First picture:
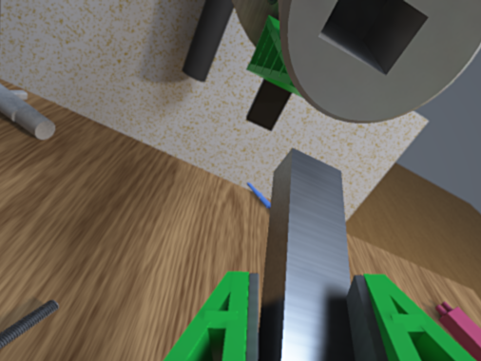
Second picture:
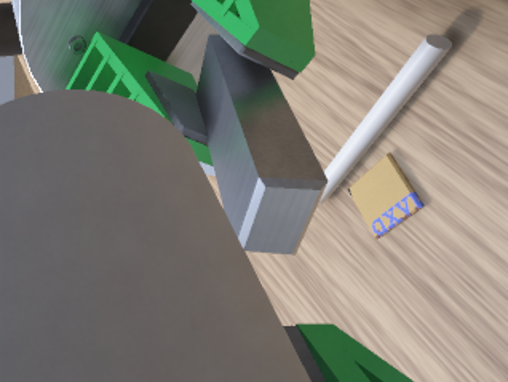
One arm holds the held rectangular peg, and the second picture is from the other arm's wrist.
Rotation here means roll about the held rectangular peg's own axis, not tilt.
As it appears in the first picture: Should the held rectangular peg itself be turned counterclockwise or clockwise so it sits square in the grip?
Counterclockwise
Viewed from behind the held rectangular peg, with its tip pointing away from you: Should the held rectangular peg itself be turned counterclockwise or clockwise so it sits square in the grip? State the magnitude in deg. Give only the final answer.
Counterclockwise, 26°
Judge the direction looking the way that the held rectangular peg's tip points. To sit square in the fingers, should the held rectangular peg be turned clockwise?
No
